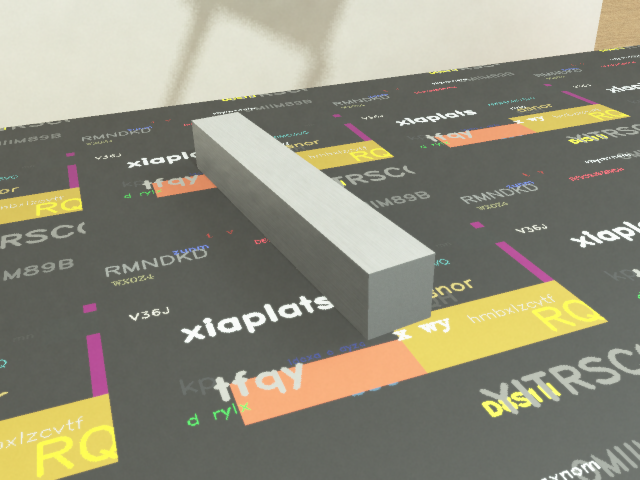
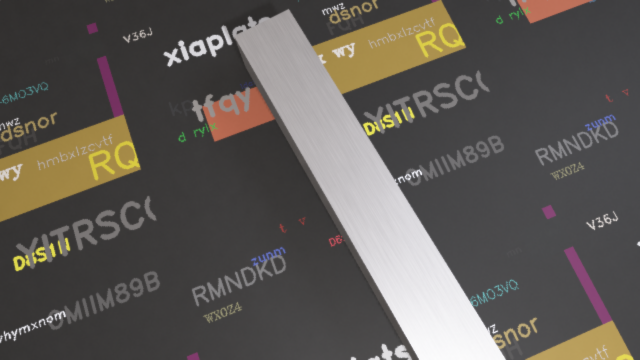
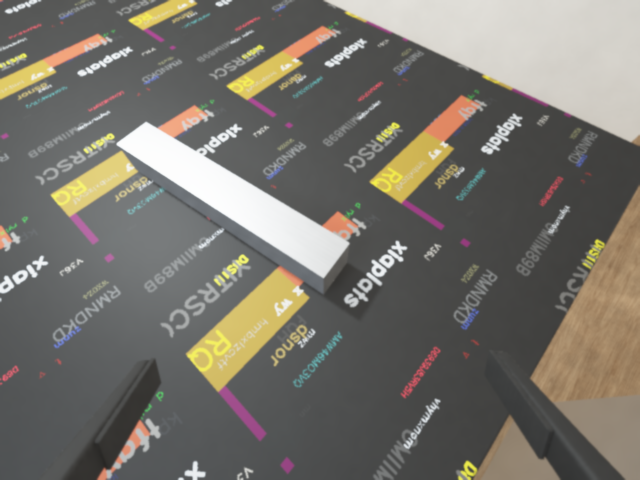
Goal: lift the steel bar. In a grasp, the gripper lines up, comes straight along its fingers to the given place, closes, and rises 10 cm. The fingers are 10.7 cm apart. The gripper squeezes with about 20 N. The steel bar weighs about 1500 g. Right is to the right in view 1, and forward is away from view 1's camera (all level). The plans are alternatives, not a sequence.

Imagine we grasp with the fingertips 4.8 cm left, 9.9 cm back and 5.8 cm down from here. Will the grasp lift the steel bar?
No

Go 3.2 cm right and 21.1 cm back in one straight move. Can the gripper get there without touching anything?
Yes.

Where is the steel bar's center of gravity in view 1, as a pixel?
(287, 199)

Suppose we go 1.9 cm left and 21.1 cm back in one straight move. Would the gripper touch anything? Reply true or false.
false
